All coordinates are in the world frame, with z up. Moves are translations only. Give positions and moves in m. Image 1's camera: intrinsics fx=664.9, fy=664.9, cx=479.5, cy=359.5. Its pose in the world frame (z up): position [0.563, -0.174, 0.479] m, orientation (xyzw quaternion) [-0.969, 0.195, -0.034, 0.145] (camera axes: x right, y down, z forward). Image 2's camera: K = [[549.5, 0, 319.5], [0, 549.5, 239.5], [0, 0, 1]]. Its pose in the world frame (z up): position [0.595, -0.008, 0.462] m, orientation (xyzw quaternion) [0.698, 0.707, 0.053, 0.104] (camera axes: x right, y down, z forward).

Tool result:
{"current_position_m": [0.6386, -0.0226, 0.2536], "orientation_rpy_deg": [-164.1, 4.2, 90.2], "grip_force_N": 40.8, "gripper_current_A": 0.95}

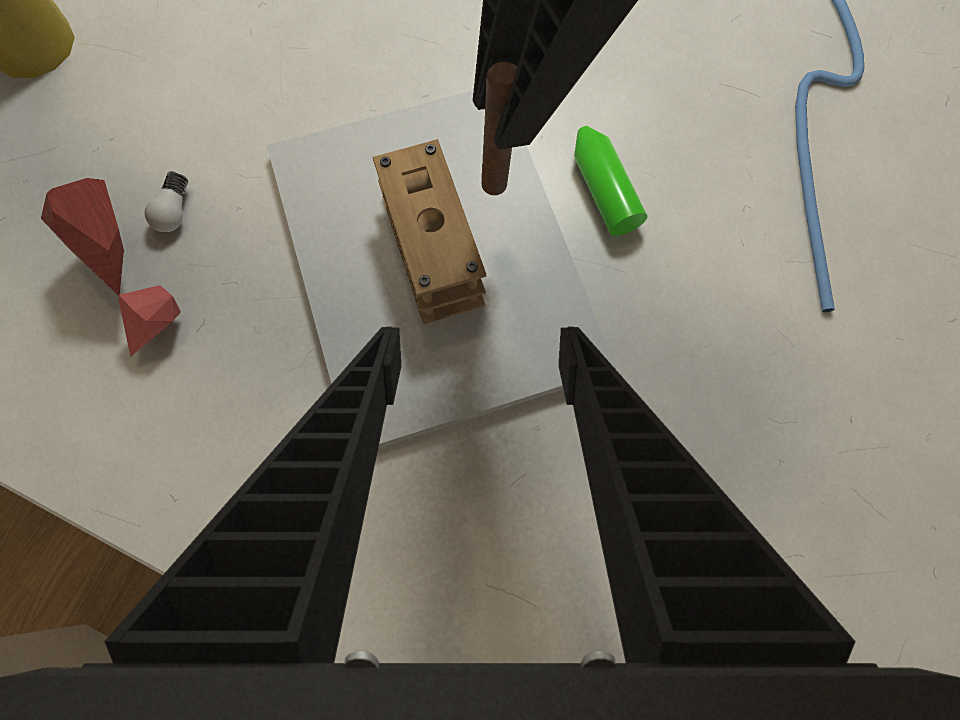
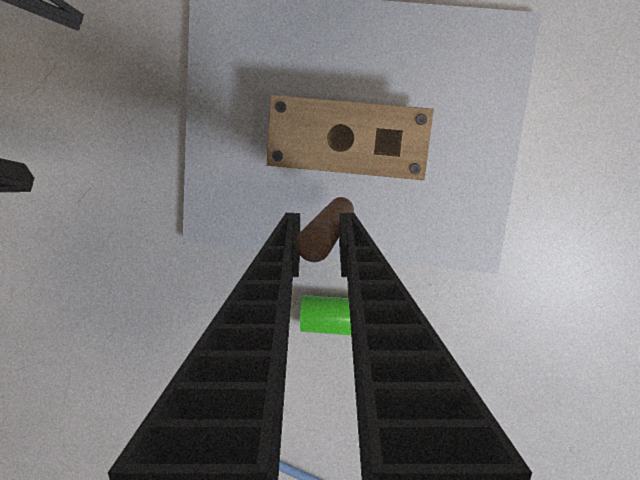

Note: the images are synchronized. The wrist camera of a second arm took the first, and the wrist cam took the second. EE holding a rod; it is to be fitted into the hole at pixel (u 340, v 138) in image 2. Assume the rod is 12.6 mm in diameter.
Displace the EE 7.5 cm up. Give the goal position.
[0.6386, -0.0226, 0.3286]
